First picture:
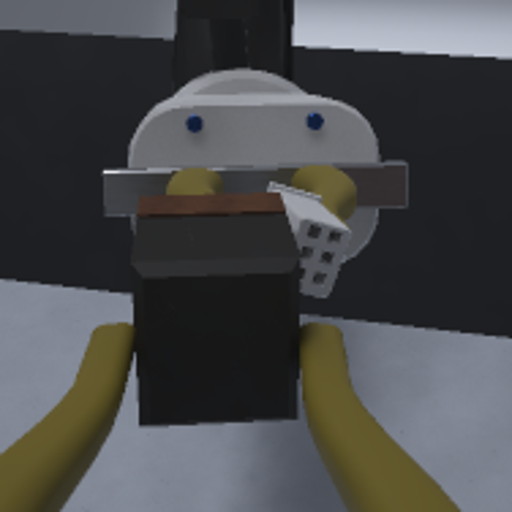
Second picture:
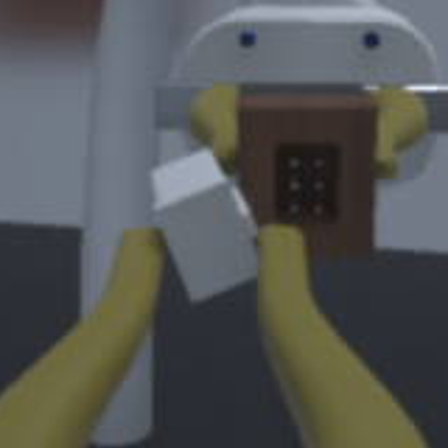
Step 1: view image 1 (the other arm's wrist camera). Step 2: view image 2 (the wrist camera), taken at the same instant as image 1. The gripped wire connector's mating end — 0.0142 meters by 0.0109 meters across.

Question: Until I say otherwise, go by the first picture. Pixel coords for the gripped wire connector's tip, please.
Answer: (315, 258)

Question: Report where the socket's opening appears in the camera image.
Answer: (211, 266)

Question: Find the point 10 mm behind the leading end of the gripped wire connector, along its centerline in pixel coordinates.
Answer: (299, 241)

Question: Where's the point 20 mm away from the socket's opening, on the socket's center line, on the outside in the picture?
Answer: (208, 225)

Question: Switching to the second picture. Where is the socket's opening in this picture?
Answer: (306, 184)

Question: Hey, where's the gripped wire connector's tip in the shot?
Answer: (193, 197)

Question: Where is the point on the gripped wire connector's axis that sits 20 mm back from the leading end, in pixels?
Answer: (208, 238)

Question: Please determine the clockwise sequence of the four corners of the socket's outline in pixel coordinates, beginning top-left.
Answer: (274, 143), (340, 142), (338, 224), (274, 224)

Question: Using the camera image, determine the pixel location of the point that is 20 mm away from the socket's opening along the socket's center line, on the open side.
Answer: (314, 217)

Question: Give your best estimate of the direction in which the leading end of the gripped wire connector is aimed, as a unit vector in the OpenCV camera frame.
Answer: [-0.20, -0.21, 0.96]

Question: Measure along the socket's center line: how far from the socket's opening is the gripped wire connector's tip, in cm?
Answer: 0.4 cm

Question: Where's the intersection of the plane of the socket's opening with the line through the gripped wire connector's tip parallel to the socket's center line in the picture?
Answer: (195, 190)

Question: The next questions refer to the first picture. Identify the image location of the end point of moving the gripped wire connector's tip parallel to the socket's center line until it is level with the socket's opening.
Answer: (318, 268)

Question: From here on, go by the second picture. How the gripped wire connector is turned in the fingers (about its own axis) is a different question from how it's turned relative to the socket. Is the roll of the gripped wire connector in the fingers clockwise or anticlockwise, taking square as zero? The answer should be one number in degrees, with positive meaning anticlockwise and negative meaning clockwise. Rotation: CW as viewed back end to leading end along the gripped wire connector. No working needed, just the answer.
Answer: 20

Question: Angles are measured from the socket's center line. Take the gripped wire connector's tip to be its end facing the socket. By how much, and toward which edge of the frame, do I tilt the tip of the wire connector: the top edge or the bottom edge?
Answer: 3° toward the bottom edge

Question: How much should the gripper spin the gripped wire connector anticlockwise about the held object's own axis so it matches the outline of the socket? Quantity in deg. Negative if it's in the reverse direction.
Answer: -20

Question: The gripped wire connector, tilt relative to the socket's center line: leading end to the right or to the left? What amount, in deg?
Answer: left, 10°

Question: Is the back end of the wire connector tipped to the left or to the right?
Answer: right

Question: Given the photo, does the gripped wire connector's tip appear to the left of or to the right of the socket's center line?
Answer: left

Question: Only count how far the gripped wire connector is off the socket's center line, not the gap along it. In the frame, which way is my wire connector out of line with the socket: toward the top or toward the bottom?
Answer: bottom

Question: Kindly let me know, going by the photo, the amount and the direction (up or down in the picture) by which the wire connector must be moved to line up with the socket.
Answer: Up, 1 mm

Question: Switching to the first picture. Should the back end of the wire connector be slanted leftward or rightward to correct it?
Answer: It should be slanted rightward.
